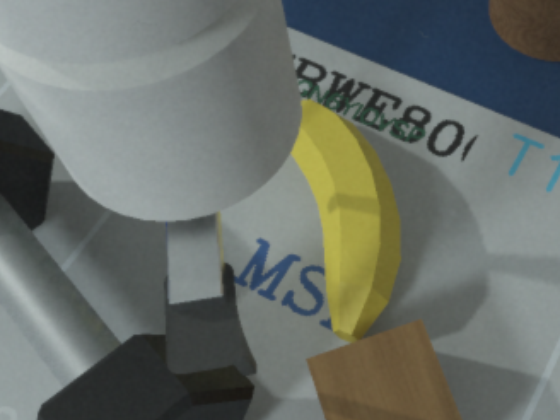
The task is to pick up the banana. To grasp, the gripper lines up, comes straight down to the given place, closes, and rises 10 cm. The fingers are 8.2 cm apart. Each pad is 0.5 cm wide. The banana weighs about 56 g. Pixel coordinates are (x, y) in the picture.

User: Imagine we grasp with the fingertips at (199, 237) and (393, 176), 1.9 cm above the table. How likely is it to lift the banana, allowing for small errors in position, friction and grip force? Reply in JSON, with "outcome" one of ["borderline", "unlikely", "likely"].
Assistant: {"outcome": "borderline"}
